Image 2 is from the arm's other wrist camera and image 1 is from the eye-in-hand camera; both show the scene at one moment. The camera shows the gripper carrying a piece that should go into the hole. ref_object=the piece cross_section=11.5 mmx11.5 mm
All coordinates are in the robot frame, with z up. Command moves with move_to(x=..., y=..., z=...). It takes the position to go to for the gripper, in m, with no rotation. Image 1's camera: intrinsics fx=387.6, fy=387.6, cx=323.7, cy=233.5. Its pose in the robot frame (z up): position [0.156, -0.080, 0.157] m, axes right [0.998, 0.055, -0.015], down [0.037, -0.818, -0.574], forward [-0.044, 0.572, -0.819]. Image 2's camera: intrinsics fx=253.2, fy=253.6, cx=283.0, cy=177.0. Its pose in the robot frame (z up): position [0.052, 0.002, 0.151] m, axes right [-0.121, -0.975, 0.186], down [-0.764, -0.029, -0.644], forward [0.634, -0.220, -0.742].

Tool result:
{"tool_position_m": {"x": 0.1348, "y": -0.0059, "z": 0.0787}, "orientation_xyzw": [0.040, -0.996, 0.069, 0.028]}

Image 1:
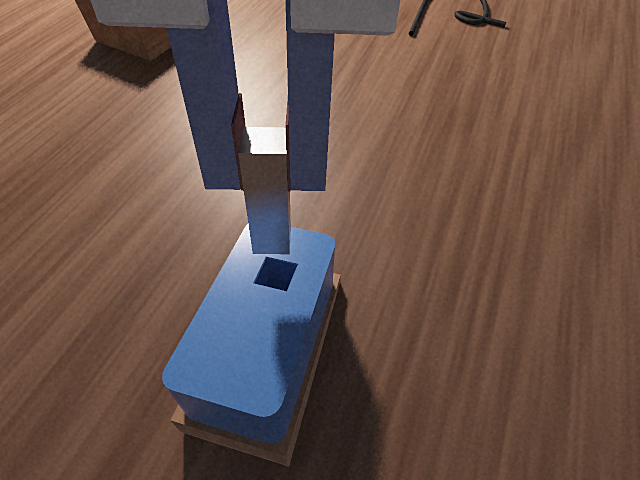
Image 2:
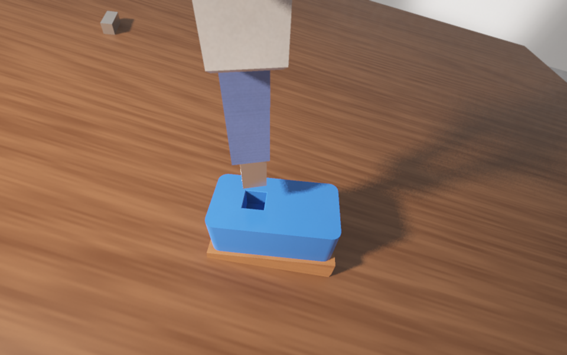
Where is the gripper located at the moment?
{"x": 0.1348, "y": -0.0059, "z": 0.0787}
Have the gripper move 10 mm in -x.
move_to(x=0.1248, y=-0.0059, z=0.0787)
